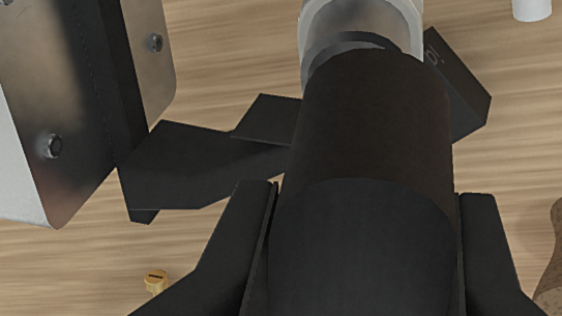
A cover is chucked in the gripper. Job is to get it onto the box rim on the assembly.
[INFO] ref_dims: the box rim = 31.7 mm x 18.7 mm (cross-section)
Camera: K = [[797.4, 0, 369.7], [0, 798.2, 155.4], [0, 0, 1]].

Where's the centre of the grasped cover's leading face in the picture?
[371, 147]
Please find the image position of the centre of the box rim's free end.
[358, 112]
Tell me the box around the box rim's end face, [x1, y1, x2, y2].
[300, 30, 412, 184]
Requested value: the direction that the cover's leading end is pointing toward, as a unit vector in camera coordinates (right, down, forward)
[0.05, -0.57, 0.82]
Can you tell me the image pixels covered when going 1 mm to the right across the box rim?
5.7
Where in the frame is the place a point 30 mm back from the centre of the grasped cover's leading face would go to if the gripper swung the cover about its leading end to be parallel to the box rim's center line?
[363, 277]
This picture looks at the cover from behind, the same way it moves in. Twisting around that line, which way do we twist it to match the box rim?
Counterclockwise.
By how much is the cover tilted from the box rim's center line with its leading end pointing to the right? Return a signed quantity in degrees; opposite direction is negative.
+1
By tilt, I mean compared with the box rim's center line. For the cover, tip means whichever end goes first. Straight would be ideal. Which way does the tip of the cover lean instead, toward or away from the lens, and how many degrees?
Away from the lens, 2°
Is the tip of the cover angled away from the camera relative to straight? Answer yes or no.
yes
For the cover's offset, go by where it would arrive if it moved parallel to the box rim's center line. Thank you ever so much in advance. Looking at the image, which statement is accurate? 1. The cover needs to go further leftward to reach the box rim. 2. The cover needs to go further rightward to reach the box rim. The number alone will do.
1
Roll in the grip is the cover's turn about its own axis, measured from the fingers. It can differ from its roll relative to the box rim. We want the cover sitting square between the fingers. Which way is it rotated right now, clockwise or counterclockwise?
Right now it's rotated clockwise, by 3°.
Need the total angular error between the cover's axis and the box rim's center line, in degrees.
2 deg
